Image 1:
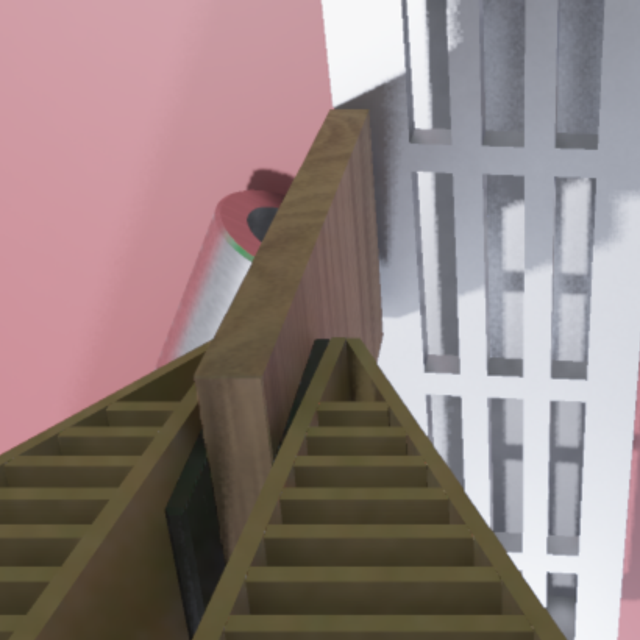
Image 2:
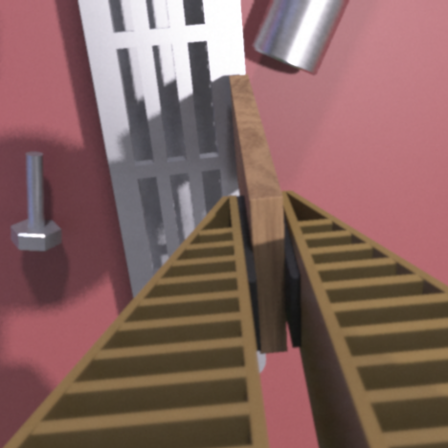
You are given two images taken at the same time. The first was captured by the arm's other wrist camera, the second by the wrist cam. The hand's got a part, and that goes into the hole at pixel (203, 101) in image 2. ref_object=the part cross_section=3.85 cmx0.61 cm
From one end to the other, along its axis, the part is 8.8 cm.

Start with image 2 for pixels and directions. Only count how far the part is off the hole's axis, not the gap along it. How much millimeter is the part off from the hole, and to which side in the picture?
13.0 mm to the right

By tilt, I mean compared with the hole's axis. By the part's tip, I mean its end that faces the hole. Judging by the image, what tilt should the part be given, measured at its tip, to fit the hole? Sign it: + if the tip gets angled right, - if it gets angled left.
-4°

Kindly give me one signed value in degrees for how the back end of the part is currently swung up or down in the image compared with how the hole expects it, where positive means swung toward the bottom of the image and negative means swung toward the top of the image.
+8°

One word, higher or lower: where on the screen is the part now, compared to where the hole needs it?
lower

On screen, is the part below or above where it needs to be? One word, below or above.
below
